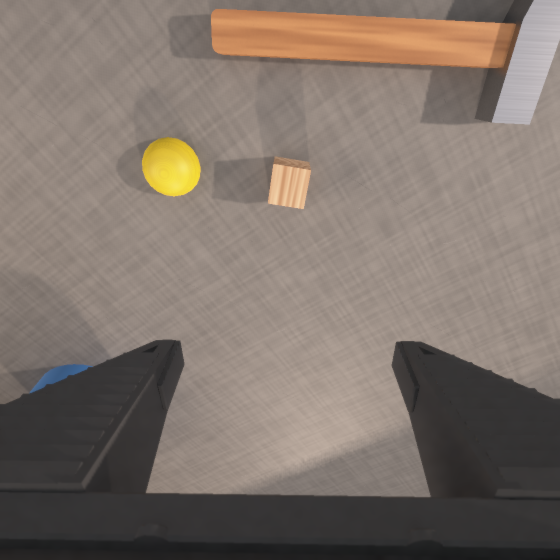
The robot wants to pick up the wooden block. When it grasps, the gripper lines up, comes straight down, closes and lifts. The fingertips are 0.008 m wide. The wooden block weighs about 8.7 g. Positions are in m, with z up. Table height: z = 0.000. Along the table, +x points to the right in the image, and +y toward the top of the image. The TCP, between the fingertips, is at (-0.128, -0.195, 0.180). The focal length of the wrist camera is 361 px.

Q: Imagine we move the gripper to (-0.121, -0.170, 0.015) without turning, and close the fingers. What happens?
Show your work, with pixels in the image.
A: Open fingertips: (256, 145) and (343, 144)
Their height above the table: 0.015 m
Way in: clear.
Between the pads: nothing. They close 0.005 m to the side of it.
Answer: The fingers miss it, and close on air.

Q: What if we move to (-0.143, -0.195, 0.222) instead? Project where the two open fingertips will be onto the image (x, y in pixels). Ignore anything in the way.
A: (27, 523) and (369, 529)

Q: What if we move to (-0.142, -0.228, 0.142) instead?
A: (184, 350) and (321, 351)

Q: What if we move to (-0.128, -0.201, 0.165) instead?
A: (198, 333) and (377, 334)

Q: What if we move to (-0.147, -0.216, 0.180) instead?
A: (128, 406) and (317, 408)

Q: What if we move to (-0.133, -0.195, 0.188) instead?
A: (156, 373) and (383, 375)

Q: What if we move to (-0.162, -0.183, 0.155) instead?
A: (89, 265) and (267, 265)

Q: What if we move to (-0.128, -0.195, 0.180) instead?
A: (182, 351) and (393, 353)

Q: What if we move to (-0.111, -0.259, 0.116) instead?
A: (266, 365) and (375, 366)
